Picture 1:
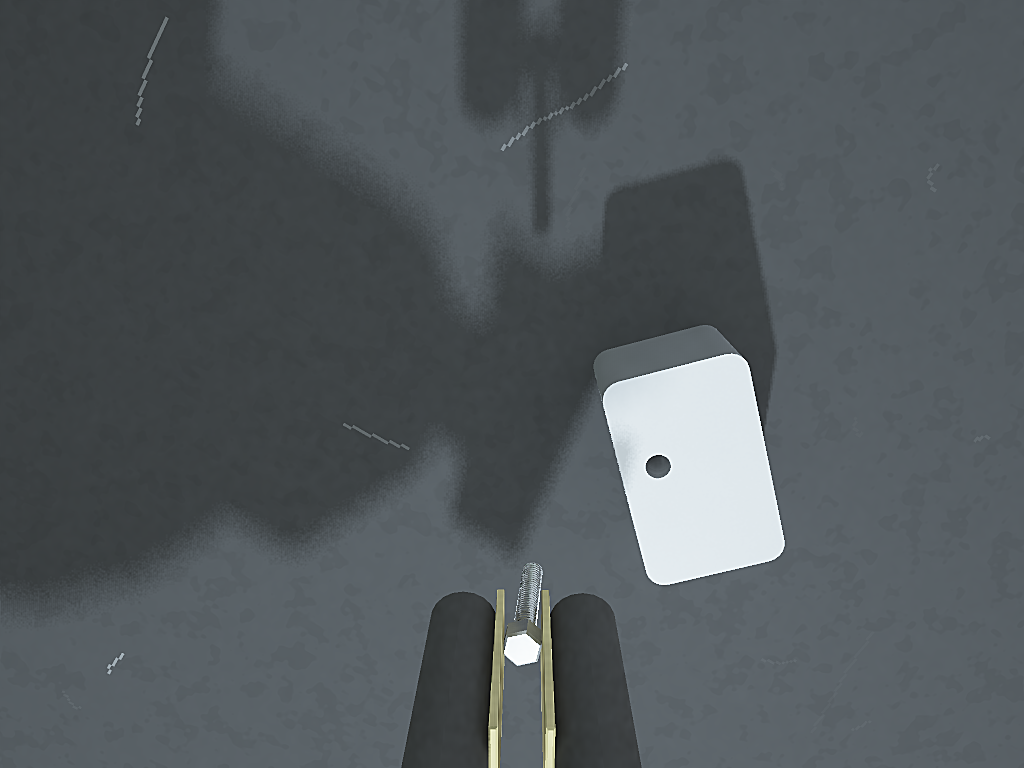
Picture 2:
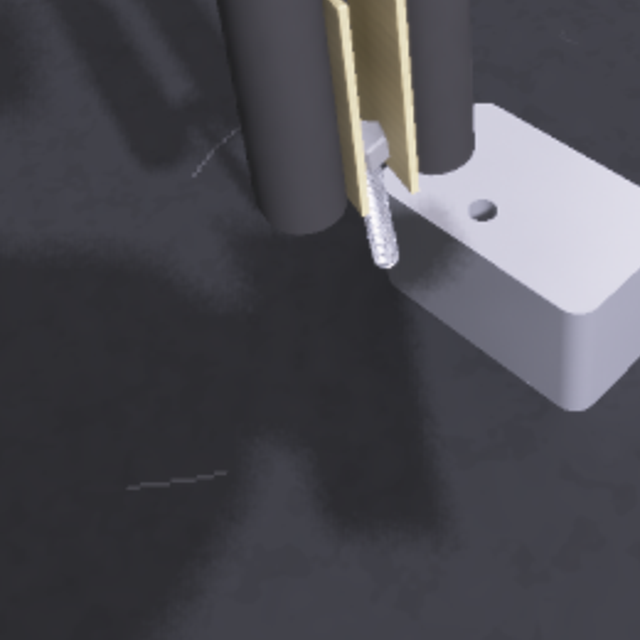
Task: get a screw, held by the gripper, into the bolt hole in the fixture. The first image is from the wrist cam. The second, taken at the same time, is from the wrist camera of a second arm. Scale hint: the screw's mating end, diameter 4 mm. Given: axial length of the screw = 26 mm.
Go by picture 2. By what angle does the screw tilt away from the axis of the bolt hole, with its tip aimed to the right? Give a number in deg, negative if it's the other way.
+4

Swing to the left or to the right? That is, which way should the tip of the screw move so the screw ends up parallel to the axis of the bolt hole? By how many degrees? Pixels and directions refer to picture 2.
4° left

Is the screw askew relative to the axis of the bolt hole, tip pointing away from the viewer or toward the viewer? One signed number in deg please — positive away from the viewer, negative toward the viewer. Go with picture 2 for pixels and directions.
+2

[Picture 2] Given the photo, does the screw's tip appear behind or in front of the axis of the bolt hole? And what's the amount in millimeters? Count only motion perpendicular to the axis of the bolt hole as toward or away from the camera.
25.8 mm in front

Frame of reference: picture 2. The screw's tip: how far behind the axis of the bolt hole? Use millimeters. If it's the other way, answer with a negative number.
-25.8
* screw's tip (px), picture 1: [532, 570]
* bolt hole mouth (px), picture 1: [658, 466]
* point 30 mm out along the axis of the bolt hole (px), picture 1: [683, 531]
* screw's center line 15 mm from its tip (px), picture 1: [526, 612]
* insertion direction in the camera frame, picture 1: [0.02, -0.30, 0.96]
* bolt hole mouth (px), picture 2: [482, 210]
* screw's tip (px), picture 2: [386, 258]
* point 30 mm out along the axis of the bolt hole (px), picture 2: [478, 79]
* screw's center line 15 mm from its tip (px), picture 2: [372, 190]
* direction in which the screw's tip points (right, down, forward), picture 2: [0.15, 0.75, 0.64]
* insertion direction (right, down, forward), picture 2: [0.08, 0.78, 0.62]
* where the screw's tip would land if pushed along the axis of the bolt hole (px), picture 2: [394, 333]
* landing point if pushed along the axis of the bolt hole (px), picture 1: [532, 529]

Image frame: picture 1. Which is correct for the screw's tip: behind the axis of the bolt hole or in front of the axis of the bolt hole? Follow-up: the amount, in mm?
9.6 mm behind

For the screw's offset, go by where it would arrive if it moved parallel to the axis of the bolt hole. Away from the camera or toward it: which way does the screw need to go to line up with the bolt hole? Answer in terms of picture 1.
toward
